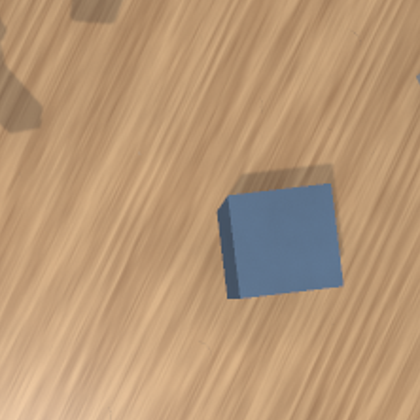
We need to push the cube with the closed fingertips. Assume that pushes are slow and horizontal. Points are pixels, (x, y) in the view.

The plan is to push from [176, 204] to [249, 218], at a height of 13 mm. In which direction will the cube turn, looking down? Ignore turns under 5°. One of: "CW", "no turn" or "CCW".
CW

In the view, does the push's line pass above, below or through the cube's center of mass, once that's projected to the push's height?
Above it

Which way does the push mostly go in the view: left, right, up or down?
right
